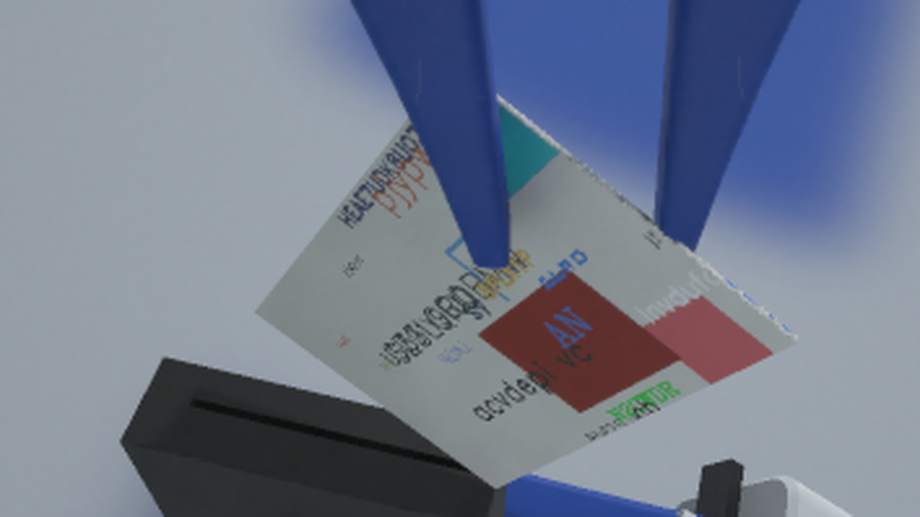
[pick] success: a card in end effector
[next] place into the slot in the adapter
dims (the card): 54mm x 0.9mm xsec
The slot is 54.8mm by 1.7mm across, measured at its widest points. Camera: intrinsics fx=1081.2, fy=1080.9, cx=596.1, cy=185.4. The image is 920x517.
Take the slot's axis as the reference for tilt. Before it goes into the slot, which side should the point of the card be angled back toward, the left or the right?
It should be angled back toward the right.
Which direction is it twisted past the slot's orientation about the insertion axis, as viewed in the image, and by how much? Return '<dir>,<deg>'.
clockwise,13
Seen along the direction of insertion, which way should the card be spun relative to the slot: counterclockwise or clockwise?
It should be spun counterclockwise.
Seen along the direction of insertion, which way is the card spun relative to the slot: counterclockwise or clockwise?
It's spun clockwise.
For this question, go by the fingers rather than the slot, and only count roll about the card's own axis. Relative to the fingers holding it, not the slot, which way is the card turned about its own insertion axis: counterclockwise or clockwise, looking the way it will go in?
Clockwise
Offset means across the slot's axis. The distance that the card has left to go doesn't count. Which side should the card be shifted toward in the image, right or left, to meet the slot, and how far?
Left, 9 mm
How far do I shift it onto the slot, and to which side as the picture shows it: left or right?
9 mm to the left
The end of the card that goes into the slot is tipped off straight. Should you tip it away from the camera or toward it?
toward
